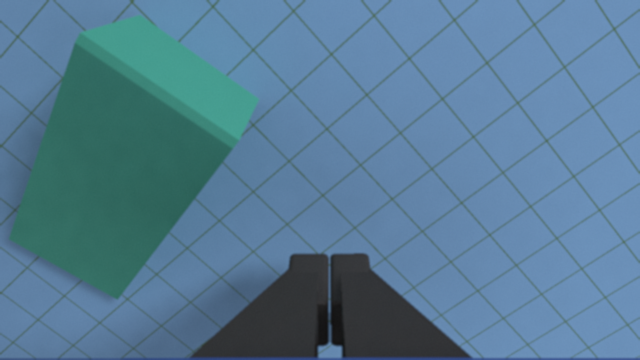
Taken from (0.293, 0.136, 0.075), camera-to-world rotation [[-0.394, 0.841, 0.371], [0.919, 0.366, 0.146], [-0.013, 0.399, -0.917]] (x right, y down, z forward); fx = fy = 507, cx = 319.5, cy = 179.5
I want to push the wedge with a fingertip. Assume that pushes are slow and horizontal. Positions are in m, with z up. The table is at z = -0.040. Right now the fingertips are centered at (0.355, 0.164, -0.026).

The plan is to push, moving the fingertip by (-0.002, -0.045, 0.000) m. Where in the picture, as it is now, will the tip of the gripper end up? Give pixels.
(146, 195)

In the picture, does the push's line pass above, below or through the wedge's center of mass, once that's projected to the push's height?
Below it

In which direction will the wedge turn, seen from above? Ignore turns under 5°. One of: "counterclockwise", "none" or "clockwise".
clockwise

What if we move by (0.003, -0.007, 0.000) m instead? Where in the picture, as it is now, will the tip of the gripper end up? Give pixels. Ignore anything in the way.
(295, 274)

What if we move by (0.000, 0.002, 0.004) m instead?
(337, 286)

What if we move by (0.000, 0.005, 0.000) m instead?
(347, 280)
